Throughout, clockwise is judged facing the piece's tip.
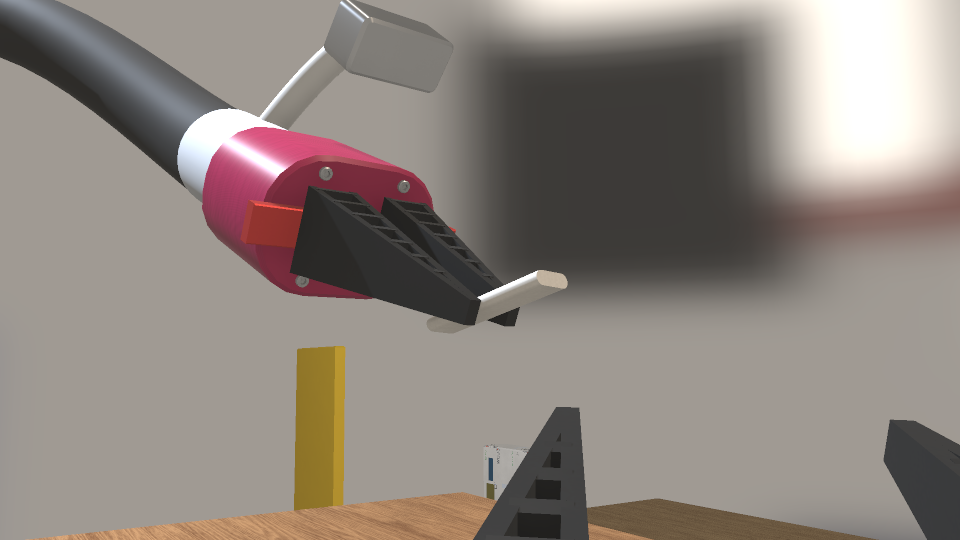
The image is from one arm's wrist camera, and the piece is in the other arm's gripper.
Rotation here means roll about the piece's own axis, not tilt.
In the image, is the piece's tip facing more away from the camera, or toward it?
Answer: Toward

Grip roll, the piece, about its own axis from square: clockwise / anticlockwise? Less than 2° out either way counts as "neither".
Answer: Clockwise
